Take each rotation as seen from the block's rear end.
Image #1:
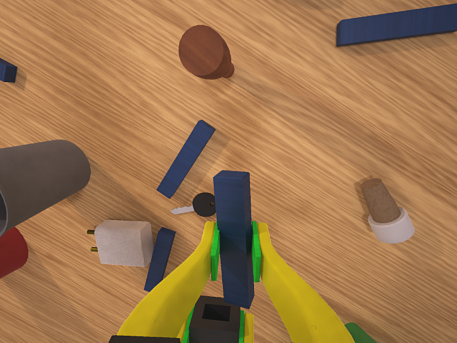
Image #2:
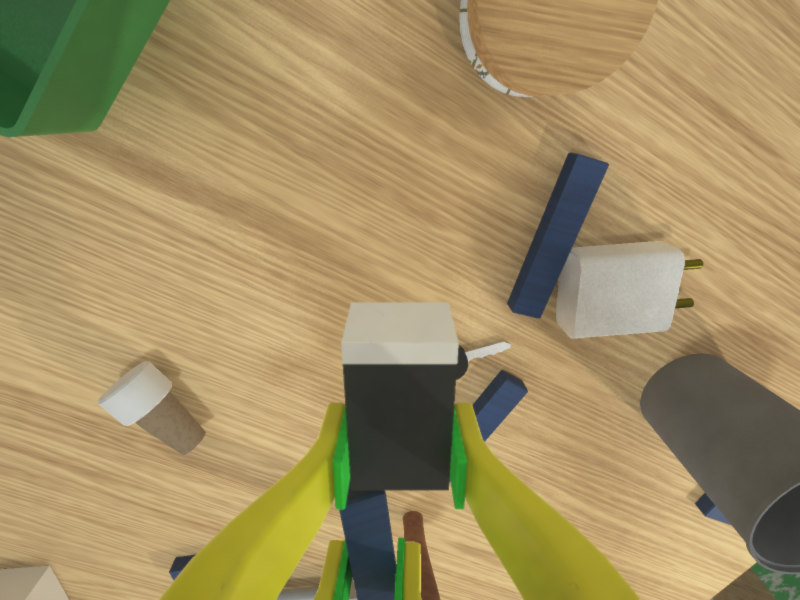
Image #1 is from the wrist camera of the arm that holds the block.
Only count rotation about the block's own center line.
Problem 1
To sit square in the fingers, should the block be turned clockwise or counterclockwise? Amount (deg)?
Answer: 20 deg counterclockwise
